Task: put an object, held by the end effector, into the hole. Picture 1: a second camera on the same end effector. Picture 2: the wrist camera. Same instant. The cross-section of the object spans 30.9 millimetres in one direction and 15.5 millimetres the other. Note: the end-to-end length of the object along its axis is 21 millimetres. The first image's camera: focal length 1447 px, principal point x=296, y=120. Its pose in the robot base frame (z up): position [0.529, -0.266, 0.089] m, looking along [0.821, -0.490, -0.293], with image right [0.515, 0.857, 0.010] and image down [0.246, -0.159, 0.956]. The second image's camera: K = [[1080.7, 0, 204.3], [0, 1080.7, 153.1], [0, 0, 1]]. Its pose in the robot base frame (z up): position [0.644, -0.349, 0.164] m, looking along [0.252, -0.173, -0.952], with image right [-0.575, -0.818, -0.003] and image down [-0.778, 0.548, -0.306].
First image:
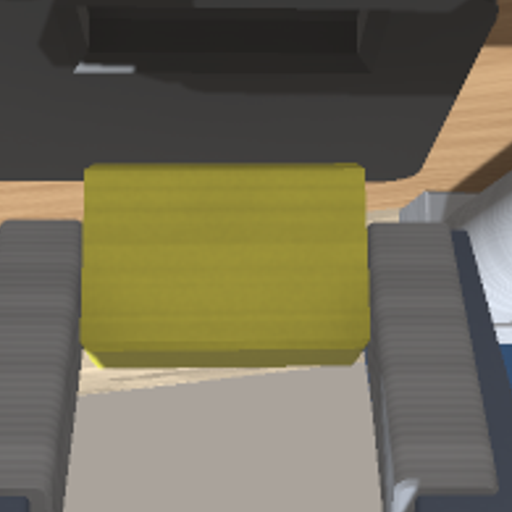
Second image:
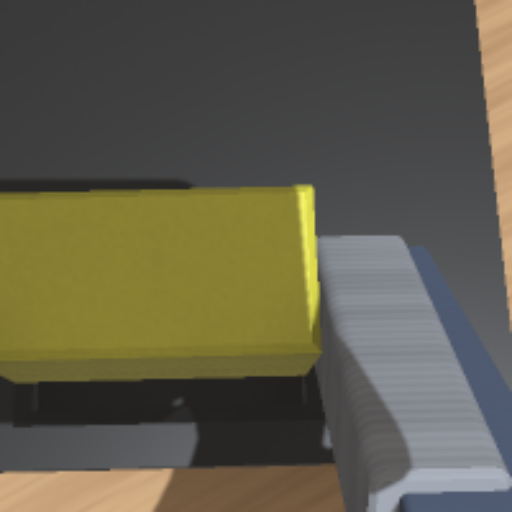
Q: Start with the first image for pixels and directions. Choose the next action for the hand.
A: It's lined up and straight, so slide it straight in.
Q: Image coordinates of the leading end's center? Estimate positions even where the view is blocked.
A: x=225, y=180
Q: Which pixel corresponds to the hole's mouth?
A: x=223, y=42
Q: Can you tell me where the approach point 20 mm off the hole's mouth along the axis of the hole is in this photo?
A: x=222, y=206
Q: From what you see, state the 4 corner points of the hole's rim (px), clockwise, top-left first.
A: x=73, y=13, x=372, y=15, x=357, y=68, x=87, y=67
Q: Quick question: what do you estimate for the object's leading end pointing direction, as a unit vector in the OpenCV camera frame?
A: [-0.02, -0.95, 0.30]
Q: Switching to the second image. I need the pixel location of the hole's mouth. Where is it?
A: x=167, y=330
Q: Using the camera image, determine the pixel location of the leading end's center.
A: x=159, y=307
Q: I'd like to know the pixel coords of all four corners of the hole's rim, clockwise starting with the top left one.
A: x=33, y=260, x=300, y=254, x=307, y=403, x=29, y=409
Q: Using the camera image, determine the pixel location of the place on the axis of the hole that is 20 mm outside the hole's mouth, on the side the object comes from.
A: x=161, y=302
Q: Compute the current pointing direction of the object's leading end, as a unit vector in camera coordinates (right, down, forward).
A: [0.01, 0.30, 0.95]
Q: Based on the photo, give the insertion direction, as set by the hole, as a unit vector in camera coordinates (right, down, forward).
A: [0.00, 0.31, 0.95]
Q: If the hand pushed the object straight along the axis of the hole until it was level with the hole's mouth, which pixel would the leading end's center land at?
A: x=165, y=330
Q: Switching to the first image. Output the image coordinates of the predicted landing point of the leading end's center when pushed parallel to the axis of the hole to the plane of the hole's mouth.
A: x=225, y=42
